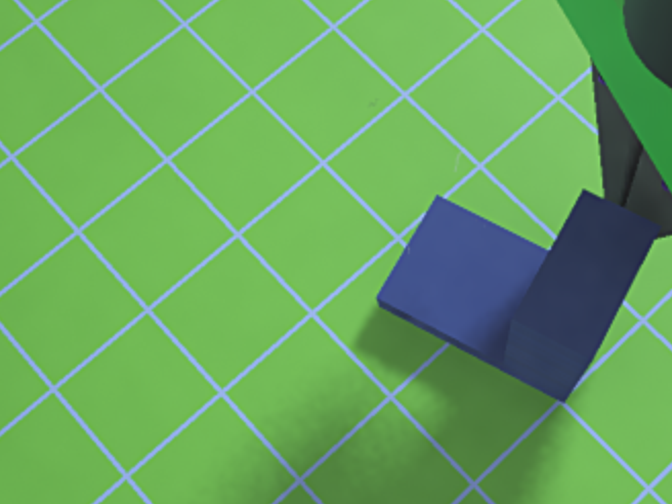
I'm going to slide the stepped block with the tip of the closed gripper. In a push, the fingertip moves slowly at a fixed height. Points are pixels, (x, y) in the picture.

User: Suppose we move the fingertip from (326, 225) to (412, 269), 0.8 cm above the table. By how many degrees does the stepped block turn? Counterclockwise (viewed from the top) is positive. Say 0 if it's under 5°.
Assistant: 0
